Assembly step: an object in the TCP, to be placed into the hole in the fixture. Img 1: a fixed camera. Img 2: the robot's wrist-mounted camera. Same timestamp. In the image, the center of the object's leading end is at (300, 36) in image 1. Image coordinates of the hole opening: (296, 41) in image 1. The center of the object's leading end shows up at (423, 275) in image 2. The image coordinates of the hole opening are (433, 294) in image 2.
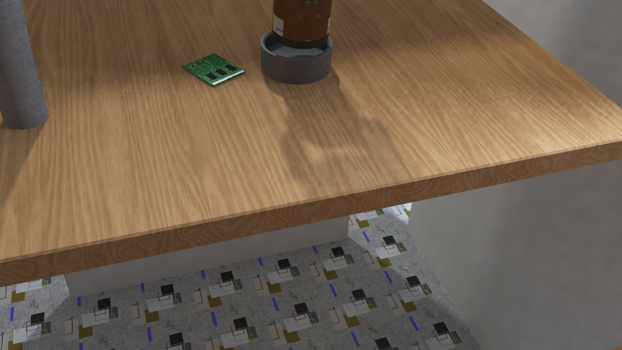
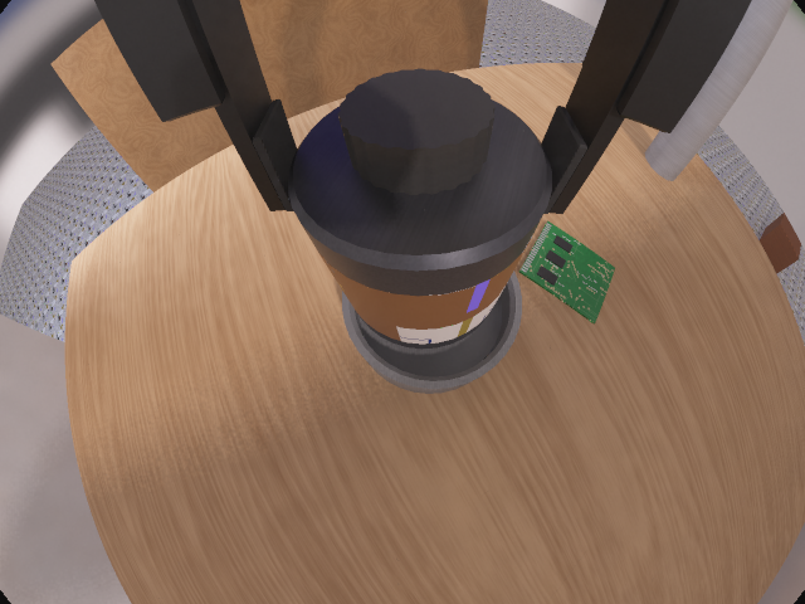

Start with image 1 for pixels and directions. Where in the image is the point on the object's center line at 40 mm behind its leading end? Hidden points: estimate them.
(302, 2)

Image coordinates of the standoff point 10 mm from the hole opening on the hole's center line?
(296, 33)

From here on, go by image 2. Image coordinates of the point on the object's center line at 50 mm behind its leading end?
(420, 197)

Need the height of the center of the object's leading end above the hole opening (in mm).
9.6 mm

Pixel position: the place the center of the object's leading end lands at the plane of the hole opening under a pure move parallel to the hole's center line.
(422, 285)

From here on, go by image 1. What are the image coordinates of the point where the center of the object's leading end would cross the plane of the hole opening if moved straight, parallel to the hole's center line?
(299, 43)

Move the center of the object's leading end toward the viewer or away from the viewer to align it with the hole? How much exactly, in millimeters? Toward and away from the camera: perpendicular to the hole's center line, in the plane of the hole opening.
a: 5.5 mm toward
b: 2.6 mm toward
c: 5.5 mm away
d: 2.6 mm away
c

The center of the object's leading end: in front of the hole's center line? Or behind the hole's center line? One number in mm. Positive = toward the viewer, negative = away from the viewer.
5.5
